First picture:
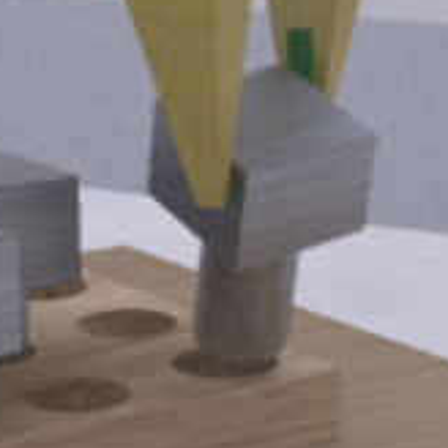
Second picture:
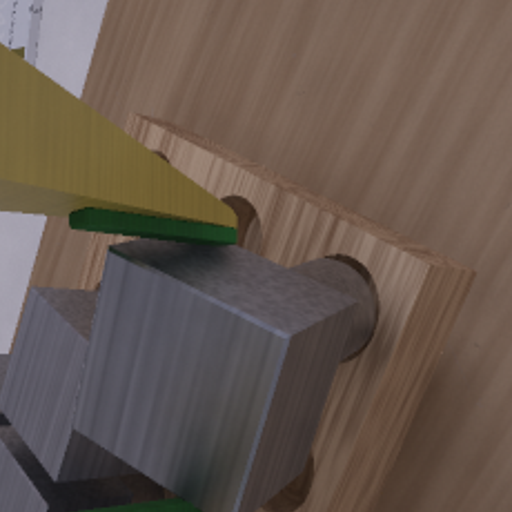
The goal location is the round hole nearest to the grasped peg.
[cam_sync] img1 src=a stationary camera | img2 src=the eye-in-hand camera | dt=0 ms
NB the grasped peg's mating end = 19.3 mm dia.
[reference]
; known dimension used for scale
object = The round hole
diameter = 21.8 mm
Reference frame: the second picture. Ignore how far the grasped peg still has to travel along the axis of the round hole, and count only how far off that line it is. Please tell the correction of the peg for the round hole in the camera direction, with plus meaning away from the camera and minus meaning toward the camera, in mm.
+3 mm
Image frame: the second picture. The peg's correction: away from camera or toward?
Away from the camera.
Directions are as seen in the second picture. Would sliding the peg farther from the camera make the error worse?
No
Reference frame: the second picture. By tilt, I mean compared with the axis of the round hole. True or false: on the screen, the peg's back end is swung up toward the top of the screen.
False
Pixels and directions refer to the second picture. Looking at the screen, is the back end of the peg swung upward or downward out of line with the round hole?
downward
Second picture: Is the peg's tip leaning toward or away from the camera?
It's leaning away from the camera.
